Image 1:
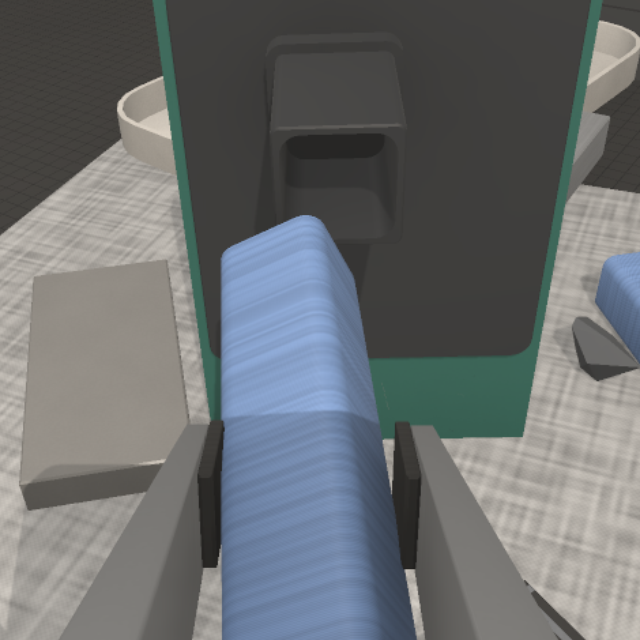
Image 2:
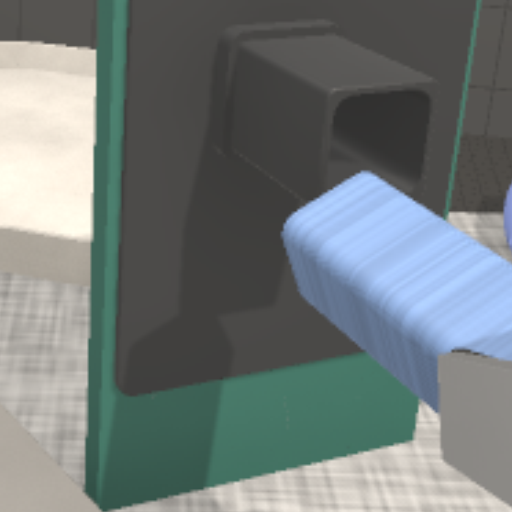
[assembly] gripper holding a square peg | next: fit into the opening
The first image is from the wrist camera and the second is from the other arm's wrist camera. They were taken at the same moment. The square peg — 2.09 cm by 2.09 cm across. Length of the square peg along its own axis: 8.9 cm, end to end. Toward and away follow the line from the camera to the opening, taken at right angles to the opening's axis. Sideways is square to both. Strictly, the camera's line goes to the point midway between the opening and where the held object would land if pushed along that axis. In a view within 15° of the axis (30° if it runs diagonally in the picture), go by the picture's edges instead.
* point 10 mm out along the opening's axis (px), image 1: (339, 217)
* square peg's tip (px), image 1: (288, 272)
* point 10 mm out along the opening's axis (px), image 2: (411, 165)

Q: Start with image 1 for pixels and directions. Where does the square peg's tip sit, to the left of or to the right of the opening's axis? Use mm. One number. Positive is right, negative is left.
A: -9.3

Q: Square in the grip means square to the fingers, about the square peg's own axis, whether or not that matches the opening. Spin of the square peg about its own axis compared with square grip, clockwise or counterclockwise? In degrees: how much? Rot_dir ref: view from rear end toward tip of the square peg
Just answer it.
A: 25.8 deg counterclockwise
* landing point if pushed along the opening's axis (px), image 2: (325, 227)
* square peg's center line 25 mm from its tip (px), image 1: (296, 361)

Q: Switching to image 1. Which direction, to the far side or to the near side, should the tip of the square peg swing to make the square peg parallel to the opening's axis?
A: far side
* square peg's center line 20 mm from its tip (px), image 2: (409, 290)

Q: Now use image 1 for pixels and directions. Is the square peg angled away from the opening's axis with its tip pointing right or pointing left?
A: left

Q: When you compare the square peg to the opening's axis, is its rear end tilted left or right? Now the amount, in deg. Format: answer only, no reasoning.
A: 4.2 deg right
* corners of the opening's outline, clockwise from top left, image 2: (335, 96), (434, 87), (418, 193), (323, 206)
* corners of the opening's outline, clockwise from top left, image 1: (277, 135), (399, 132), (394, 237), (283, 240)
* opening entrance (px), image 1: (338, 189)

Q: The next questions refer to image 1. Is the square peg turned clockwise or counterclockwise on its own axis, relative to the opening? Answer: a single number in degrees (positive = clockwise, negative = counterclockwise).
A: -24.2

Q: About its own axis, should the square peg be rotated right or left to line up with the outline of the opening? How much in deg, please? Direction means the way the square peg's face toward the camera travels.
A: 24.2 deg right
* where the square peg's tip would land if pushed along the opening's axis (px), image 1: (289, 260)
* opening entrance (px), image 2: (378, 146)
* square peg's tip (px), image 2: (338, 236)

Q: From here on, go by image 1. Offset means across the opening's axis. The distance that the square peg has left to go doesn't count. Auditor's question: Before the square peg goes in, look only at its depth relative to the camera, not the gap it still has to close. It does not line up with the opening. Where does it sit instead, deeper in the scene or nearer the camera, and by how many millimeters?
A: Deeper in the scene, 15.2 mm

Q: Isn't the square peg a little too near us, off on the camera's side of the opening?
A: No
